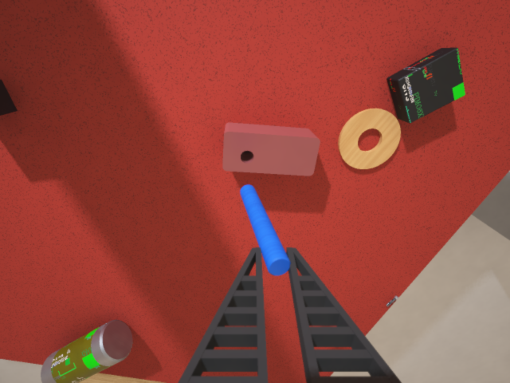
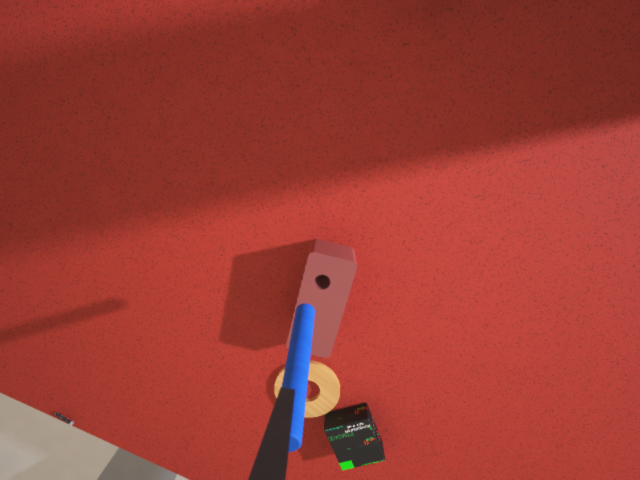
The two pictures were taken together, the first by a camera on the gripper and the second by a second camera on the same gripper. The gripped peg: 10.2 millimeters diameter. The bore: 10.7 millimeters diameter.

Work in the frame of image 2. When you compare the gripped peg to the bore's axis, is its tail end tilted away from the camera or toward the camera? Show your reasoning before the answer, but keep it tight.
If it were straight, the gripped peg would be seen about 29° from end-on
It's seen about 37° from end-on
Its tail end leans 37 - 29 = 8° away from the camera, so its tip points toward the camera
Answer: Away
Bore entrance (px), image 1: (247, 157)
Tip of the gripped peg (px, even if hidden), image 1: (247, 191)
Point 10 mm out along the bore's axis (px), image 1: (247, 161)
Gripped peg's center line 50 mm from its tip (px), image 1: (266, 235)
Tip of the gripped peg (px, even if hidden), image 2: (305, 310)
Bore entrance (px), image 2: (322, 282)
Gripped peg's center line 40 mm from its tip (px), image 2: (297, 368)
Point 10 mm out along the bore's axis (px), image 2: (321, 288)
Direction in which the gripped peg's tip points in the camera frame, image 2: [0.06, -0.42, 0.90]
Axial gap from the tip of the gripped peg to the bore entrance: 43.8 mm
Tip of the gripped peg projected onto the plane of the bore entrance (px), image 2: (310, 277)
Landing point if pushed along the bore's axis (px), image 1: (245, 166)
